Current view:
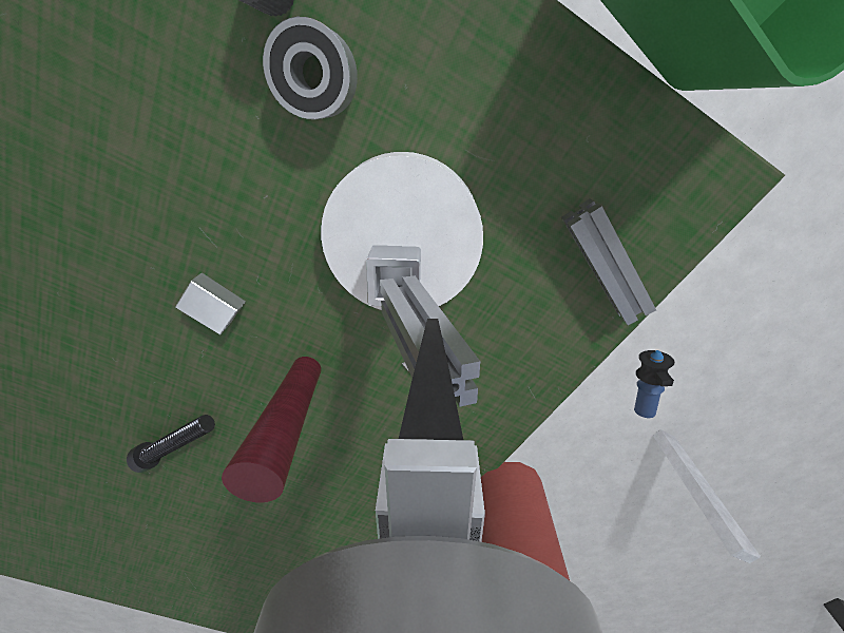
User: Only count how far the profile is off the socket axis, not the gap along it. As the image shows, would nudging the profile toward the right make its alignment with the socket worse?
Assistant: Yes
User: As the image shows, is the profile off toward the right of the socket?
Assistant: Yes
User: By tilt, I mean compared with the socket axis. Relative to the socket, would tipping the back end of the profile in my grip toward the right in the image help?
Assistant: No
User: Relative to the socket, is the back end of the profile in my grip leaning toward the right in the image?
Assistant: Yes
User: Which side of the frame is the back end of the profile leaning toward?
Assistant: Right
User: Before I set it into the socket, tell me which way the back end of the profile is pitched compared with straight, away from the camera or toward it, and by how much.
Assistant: Toward the camera by 5°
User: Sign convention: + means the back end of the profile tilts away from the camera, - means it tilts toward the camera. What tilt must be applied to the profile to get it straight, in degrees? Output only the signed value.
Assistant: +5
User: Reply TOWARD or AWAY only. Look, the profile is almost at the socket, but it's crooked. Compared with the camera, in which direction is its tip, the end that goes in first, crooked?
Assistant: AWAY
